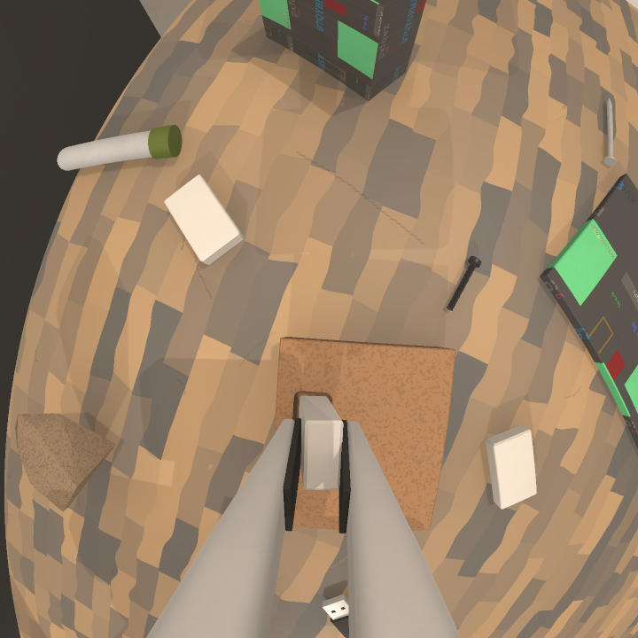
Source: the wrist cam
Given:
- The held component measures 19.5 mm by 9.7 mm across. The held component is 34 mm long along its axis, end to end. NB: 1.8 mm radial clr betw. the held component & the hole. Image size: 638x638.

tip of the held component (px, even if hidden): (312, 422)
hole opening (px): (311, 423)
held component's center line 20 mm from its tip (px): (318, 440)
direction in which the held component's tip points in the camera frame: [-0.10, 0.03, 1.00]
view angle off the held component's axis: 16°
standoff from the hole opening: 0.7 mm
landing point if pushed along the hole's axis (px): (312, 422)
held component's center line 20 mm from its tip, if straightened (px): (309, 440)

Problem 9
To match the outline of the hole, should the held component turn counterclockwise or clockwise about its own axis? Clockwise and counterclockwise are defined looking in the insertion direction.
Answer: clockwise

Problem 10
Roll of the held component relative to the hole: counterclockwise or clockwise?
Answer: counterclockwise

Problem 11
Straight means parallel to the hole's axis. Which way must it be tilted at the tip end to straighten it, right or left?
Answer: right

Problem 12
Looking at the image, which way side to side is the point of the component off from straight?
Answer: Left

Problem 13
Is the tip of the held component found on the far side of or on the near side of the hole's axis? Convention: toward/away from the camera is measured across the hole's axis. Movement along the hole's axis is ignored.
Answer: near side
